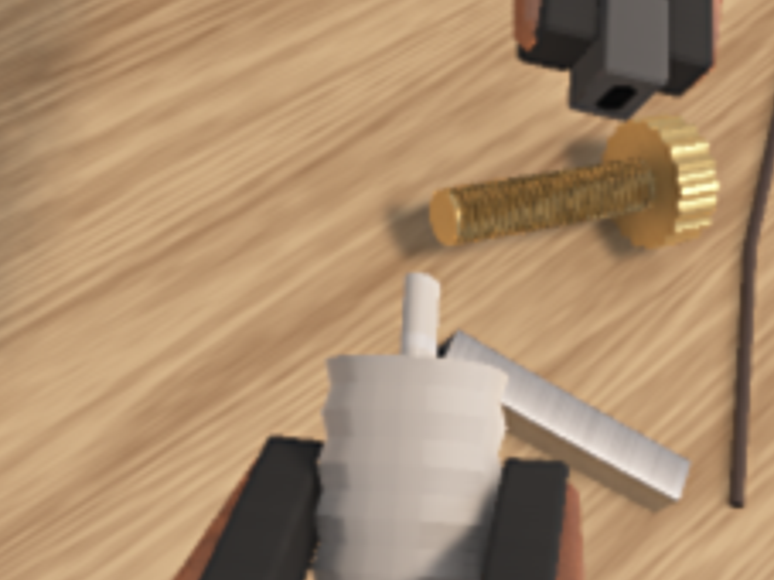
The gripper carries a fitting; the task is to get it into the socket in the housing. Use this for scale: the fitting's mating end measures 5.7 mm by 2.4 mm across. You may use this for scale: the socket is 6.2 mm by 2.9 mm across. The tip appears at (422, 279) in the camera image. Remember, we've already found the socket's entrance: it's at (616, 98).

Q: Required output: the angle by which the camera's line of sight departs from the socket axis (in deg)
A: 64°
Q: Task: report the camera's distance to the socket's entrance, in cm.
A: 15.1 cm
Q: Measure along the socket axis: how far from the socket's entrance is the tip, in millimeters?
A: 20.8 mm
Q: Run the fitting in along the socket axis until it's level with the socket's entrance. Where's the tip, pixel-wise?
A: (441, 82)
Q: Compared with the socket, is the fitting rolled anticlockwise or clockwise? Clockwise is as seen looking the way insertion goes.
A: Anticlockwise
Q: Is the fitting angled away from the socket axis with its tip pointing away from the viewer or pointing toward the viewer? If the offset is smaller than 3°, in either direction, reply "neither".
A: Toward
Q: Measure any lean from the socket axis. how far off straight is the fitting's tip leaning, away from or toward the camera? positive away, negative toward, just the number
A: -8°
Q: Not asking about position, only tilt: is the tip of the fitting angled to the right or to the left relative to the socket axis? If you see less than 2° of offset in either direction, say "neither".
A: neither
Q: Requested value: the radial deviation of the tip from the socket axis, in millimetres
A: 17.5 mm
